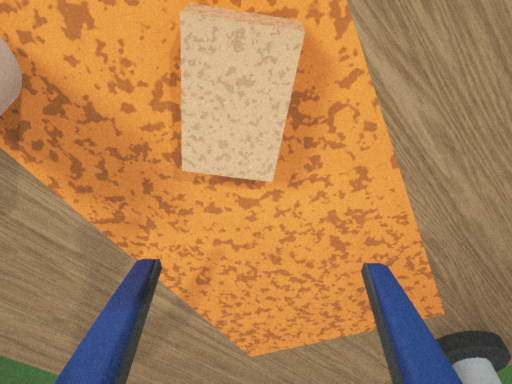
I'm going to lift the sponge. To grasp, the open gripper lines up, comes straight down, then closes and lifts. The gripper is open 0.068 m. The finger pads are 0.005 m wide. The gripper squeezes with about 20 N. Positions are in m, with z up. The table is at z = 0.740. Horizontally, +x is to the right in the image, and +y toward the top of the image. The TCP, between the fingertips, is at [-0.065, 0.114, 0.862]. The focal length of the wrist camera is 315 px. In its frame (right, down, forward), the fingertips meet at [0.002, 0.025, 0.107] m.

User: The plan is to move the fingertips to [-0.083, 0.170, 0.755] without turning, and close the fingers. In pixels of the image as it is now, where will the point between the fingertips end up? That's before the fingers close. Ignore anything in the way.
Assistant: [227, 16]

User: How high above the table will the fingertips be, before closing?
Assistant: 0.015 m

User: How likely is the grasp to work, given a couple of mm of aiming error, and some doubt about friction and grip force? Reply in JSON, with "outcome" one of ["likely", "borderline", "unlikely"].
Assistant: {"outcome": "unlikely"}

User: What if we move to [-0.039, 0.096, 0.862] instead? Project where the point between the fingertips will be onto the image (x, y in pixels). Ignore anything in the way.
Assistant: [329, 296]

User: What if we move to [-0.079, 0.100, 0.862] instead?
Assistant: [221, 287]

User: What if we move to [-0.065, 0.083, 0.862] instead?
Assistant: [260, 313]

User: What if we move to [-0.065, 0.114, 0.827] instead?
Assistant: [262, 198]

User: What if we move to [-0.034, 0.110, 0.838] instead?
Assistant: [337, 225]

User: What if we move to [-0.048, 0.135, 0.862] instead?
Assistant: [316, 222]

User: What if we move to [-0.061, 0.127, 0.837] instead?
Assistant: [271, 189]

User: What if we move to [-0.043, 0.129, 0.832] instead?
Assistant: [320, 177]
